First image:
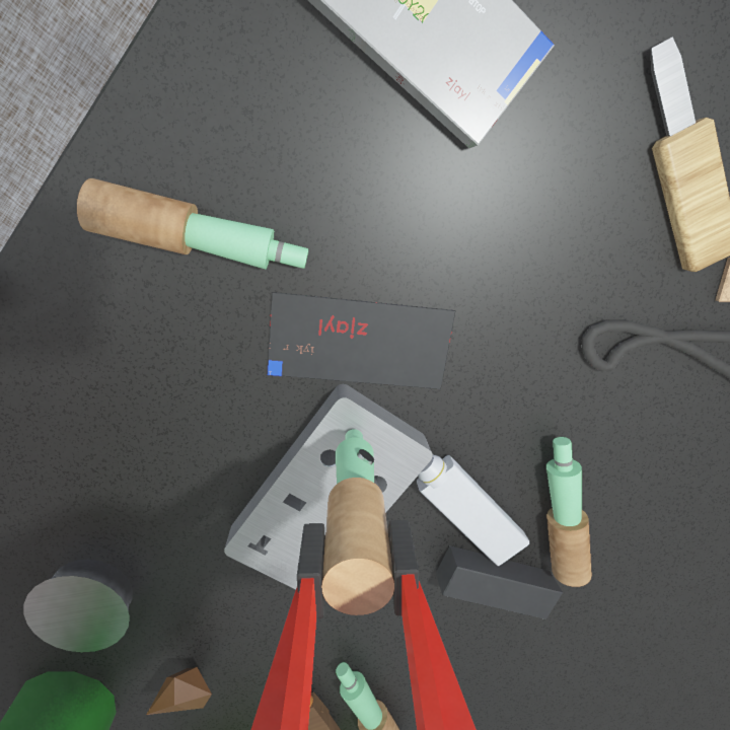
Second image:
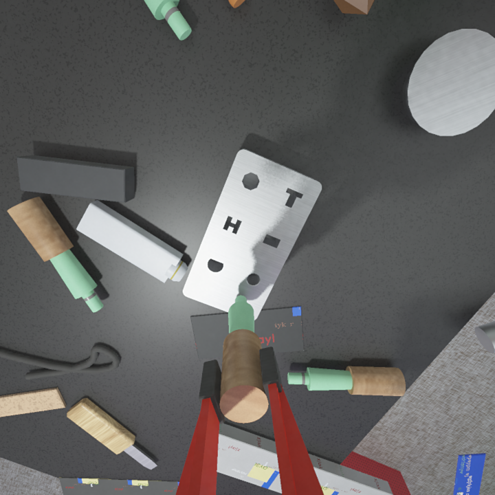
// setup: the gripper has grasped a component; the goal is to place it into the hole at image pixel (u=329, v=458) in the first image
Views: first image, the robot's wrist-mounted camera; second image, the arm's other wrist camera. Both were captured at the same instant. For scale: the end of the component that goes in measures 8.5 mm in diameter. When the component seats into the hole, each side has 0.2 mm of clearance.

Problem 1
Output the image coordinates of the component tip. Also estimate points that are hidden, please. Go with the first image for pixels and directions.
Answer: (354, 436)
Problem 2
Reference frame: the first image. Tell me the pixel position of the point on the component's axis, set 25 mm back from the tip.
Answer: (354, 465)
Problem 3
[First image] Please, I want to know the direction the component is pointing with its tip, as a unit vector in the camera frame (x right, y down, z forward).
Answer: [-0.02, -0.32, 0.95]
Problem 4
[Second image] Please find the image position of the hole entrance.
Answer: (253, 279)
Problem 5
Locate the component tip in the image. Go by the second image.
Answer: (240, 300)
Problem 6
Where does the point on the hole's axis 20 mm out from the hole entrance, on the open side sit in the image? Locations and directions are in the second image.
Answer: (253, 293)
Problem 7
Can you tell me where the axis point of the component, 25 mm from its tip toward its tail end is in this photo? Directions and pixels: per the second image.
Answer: (241, 320)
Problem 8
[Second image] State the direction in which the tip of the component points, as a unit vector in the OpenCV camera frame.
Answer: [-0.02, -0.32, 0.95]
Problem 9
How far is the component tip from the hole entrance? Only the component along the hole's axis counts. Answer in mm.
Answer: 2.4 mm
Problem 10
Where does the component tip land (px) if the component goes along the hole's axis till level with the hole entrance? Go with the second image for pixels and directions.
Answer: (240, 298)
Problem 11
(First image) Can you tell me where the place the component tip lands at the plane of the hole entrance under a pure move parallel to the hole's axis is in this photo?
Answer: (353, 434)
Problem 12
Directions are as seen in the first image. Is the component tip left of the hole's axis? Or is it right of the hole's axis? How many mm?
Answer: right, 12.3 mm
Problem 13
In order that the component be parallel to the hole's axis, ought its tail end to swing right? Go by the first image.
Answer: yes
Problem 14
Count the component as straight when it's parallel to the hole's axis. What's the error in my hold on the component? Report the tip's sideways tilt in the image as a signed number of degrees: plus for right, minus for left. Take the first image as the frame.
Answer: 2°
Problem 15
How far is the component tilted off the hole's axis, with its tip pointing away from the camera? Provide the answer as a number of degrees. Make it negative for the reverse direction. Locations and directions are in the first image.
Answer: 1
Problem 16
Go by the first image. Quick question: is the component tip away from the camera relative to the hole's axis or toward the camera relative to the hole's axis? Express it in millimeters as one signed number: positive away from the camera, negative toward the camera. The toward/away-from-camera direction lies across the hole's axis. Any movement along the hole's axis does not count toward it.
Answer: -12.1
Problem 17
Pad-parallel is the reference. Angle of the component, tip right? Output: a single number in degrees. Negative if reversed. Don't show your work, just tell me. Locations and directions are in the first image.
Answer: 0
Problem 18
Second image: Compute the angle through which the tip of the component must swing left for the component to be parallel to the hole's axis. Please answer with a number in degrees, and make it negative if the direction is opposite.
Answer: -2
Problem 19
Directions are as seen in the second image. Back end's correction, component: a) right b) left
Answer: b
